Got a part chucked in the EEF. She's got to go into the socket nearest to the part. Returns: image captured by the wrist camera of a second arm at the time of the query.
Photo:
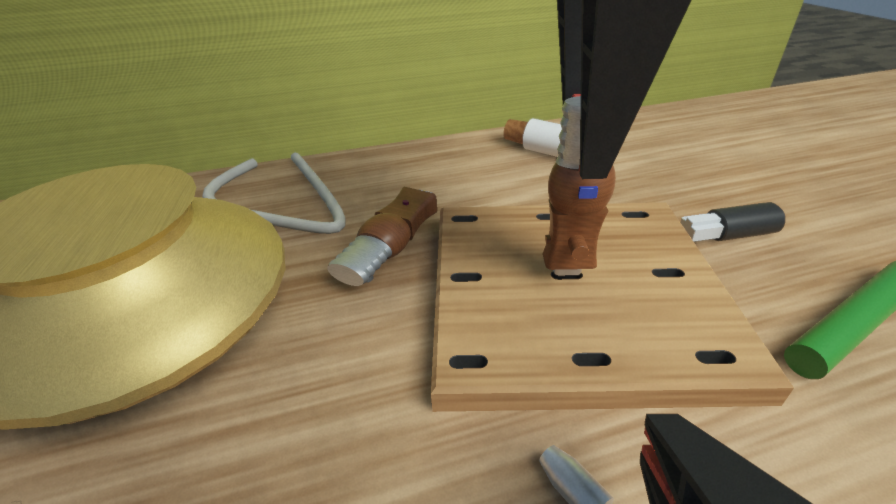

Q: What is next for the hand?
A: It's lined up and straight, so slide it straight in.

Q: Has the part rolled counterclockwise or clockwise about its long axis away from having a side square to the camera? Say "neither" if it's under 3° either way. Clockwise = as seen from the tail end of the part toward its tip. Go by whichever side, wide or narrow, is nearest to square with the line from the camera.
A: Counterclockwise
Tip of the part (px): (567, 272)
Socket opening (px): (566, 274)
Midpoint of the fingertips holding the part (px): (583, 157)
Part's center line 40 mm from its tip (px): (580, 188)
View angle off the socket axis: 50°
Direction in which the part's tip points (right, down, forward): [0.03, 0.79, 0.61]
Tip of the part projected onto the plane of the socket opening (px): (566, 274)
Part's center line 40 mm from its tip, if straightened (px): (580, 188)
